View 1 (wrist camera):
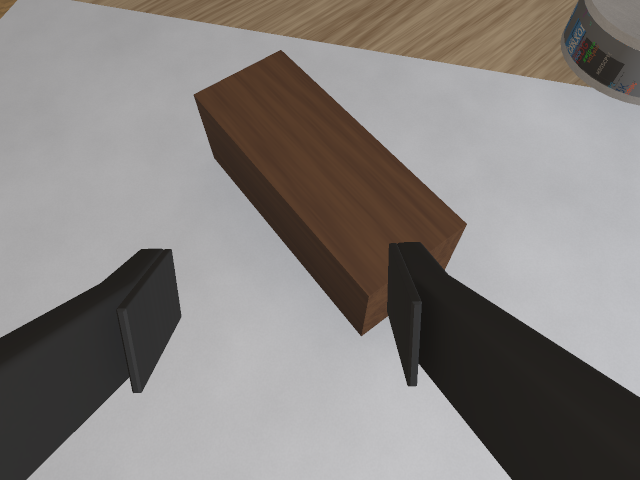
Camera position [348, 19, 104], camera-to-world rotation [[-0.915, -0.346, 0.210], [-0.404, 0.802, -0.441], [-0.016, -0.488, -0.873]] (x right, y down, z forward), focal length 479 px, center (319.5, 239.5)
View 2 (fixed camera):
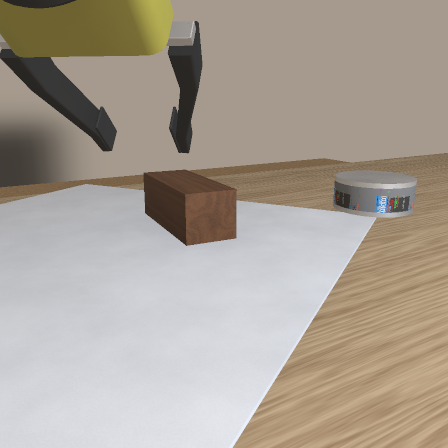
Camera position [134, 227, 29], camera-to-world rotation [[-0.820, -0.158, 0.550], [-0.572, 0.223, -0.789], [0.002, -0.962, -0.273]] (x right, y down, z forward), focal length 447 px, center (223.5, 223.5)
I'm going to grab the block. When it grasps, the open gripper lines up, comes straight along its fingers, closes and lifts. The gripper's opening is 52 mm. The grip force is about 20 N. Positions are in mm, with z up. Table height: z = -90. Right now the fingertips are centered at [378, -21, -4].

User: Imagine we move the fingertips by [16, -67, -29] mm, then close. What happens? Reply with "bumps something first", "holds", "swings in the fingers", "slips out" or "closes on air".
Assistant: closes on air
